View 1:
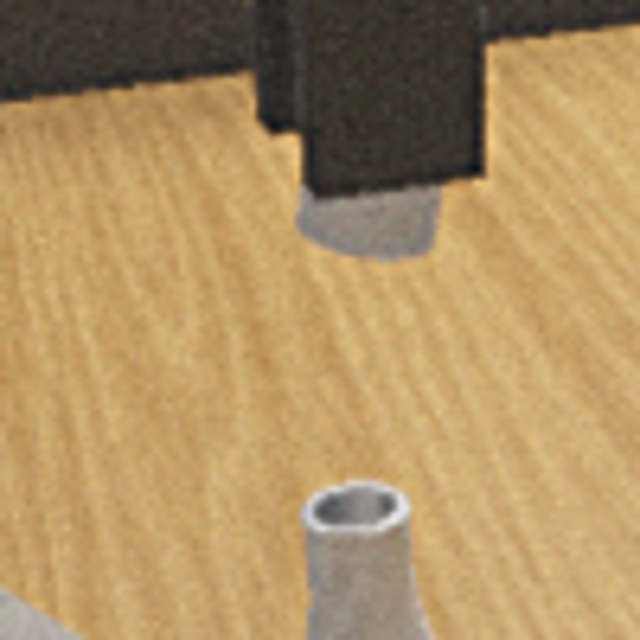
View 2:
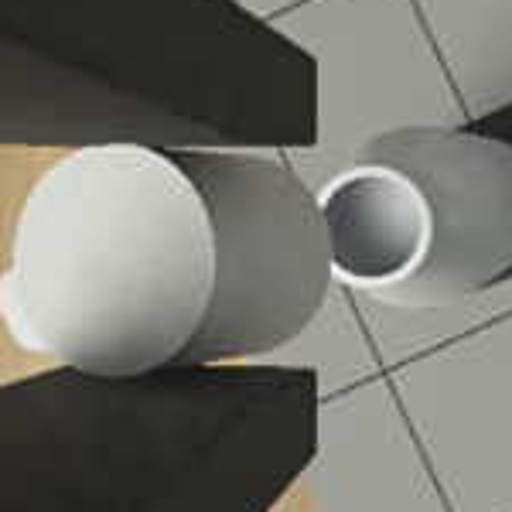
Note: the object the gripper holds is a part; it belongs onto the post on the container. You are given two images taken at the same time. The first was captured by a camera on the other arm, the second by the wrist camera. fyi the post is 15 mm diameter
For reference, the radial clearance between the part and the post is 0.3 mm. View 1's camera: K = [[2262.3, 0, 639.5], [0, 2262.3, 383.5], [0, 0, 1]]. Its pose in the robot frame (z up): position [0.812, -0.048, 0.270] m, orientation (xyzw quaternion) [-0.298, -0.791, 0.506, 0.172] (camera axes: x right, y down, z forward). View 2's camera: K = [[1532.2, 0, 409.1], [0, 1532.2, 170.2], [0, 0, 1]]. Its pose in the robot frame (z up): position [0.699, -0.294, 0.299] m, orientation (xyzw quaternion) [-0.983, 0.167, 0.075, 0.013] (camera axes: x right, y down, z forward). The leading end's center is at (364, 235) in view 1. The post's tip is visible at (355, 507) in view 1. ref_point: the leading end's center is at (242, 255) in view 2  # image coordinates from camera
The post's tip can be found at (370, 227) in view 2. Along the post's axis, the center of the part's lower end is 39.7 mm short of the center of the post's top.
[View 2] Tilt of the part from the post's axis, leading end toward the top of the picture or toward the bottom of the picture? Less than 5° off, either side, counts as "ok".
ok

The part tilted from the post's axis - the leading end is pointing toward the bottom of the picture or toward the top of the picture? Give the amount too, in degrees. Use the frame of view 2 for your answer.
Down, 2.0°

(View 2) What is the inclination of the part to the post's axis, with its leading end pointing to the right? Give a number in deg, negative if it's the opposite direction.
+12.6

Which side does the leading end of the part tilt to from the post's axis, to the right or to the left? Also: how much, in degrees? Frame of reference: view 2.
Right, 12.6°

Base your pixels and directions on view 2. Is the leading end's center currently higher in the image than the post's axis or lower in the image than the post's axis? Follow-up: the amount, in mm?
Lower, 1.2 mm
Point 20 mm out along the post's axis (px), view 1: (342, 378)
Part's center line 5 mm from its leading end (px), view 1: (370, 200)
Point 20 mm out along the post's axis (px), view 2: (336, 234)
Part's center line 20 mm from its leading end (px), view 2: (129, 259)
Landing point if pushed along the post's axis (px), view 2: (328, 237)
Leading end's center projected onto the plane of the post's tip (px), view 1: (387, 496)
